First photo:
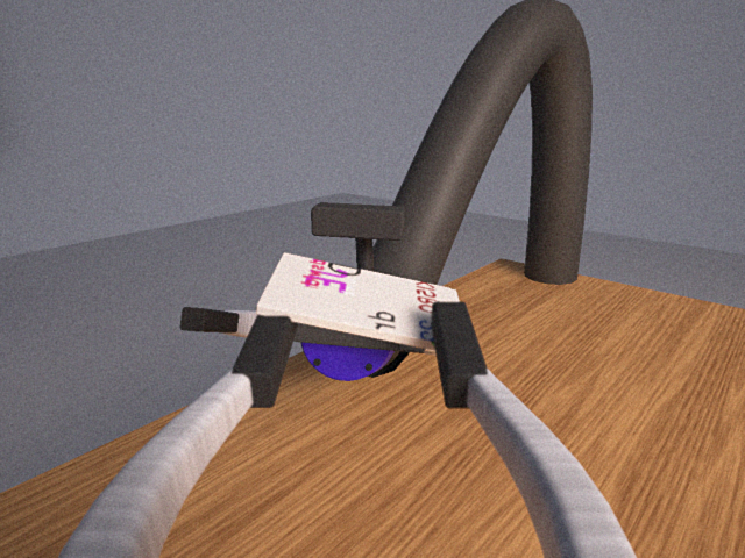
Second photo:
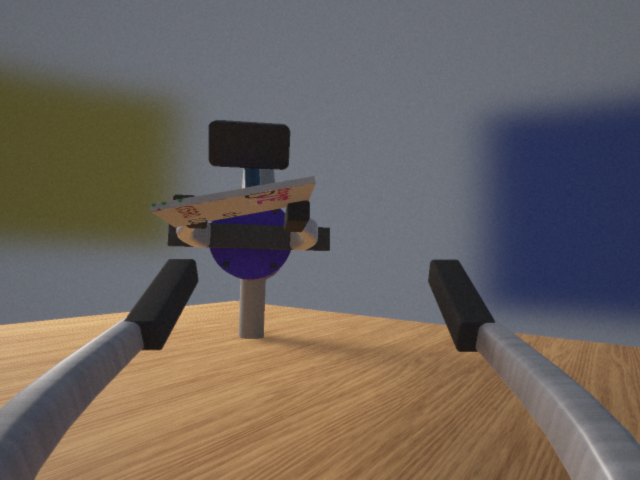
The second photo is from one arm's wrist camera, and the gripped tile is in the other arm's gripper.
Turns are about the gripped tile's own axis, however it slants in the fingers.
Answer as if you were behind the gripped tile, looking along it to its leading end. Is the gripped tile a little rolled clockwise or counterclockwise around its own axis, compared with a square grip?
Clockwise
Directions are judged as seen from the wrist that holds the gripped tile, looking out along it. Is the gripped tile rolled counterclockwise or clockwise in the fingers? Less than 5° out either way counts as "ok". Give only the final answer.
Clockwise
